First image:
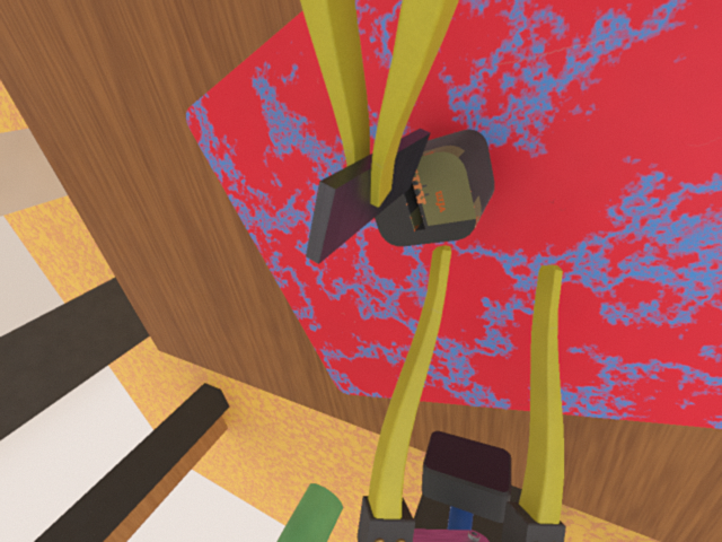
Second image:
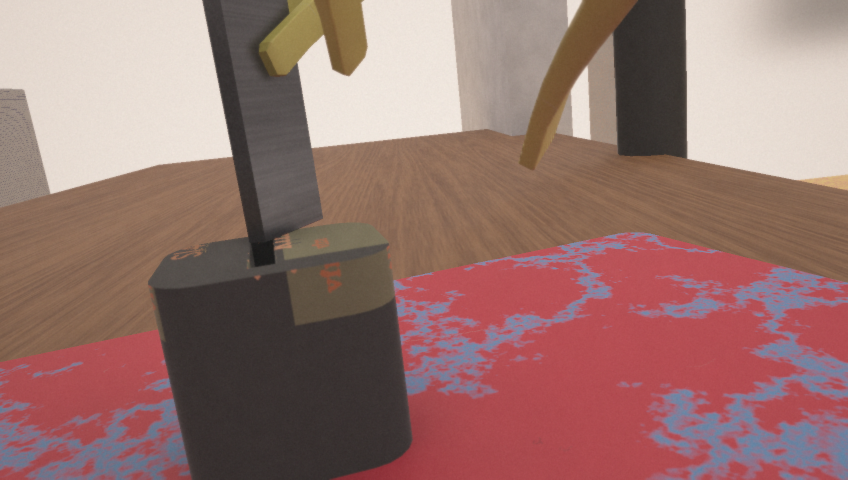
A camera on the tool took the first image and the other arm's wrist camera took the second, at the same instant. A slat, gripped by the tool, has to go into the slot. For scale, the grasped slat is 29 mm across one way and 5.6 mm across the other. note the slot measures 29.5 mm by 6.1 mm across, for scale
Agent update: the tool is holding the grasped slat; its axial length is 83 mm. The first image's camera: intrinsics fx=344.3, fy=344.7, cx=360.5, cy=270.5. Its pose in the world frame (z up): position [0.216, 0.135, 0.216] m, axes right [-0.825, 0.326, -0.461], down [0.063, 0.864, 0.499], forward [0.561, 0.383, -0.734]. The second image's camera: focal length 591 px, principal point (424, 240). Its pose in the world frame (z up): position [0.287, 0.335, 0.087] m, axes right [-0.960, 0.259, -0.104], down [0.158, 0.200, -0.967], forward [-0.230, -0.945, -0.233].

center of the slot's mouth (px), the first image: (412, 204)
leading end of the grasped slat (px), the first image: (414, 159)
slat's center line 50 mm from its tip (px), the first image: (367, 192)
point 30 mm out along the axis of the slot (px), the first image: (390, 228)
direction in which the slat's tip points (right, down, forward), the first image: [0.48, -0.49, 0.73]
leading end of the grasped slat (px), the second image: (288, 230)
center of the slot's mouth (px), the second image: (261, 251)
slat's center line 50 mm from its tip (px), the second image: (257, 52)
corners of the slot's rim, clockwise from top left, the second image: (250, 241), (273, 238), (275, 263), (248, 268)
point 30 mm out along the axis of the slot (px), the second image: (241, 132)
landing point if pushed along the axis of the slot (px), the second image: (289, 230)
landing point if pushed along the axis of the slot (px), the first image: (414, 159)

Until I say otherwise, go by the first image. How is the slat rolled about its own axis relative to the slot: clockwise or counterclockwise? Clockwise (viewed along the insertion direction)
clockwise

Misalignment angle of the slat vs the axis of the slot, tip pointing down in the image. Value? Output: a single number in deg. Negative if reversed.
0

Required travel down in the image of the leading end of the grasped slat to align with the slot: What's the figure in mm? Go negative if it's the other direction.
23.5

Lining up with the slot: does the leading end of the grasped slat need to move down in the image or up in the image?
down

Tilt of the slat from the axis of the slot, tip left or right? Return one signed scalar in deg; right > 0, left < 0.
1

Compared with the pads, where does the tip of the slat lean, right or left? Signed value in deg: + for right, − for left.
1
